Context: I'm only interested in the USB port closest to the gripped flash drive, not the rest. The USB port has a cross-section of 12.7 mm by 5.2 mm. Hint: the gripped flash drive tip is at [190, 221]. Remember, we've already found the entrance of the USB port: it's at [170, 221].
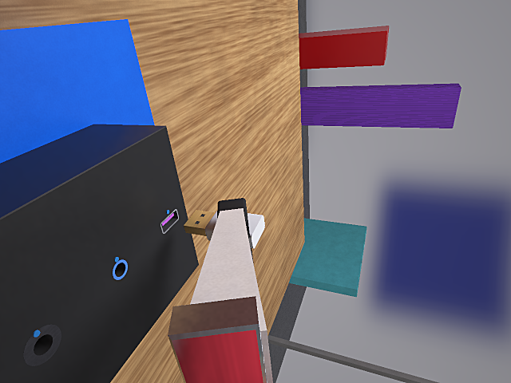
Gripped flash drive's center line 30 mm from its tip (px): [249, 230]
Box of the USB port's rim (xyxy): [161, 209, 178, 233]
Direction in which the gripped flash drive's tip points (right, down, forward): [-0.92, -0.10, 0.38]
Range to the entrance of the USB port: 16.2 cm
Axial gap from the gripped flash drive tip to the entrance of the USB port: 11.7 mm
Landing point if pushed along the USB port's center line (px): [170, 217]
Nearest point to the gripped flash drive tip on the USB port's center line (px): [190, 224]
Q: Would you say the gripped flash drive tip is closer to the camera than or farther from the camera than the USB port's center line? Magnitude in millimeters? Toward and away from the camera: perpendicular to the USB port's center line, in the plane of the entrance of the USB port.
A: Closer, 0.3 mm
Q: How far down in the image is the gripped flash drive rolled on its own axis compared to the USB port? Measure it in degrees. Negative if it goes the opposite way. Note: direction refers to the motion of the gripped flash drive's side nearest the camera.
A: 5.8
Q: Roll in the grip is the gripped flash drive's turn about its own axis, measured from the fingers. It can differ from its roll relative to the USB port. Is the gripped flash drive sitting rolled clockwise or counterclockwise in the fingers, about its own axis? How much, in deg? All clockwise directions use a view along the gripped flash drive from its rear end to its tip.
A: Counterclockwise, 5.8 deg
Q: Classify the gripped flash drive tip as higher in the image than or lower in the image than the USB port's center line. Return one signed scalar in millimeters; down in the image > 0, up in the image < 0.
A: -1.6
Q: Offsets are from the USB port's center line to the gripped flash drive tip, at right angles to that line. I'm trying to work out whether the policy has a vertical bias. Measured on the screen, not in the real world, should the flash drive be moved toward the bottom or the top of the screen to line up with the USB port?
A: Bottom
